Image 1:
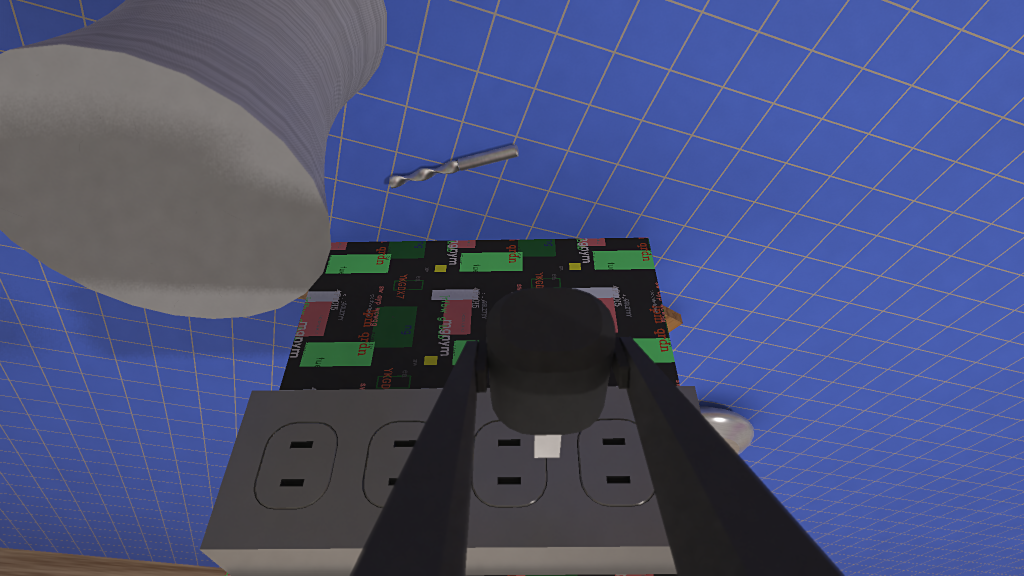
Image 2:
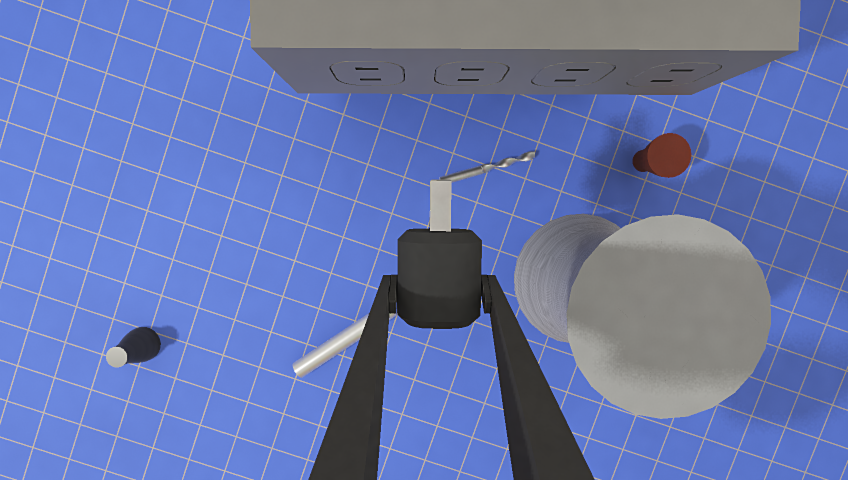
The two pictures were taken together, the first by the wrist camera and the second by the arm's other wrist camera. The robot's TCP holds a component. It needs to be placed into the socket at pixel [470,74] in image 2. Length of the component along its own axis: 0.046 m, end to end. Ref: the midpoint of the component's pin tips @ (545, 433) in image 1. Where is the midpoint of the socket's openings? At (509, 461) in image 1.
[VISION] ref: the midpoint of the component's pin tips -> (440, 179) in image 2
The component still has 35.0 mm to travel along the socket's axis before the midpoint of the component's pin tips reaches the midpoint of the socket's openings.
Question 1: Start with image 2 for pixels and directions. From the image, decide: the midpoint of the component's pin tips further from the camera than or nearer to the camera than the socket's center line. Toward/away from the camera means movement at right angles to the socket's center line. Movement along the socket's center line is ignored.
Nearer

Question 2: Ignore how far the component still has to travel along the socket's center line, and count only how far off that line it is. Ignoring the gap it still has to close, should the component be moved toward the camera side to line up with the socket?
No

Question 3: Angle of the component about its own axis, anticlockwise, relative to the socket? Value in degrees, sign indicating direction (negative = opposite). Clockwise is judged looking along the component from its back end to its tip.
+1.0

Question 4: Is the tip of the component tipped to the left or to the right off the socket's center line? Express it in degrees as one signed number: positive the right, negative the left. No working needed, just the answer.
+0.6

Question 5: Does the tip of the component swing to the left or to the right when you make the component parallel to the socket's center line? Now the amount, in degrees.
Left, 0.6°

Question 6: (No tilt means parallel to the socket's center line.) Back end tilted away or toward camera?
away

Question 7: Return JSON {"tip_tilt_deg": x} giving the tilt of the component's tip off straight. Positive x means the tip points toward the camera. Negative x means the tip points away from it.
{"tip_tilt_deg": 2.3}
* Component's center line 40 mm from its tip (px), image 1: (550, 335)
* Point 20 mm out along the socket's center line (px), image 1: (507, 430)
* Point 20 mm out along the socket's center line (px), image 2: (470, 136)
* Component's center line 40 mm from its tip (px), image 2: (438, 304)
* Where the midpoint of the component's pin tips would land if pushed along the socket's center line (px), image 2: (440, 66)
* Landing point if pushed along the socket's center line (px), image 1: (542, 488)
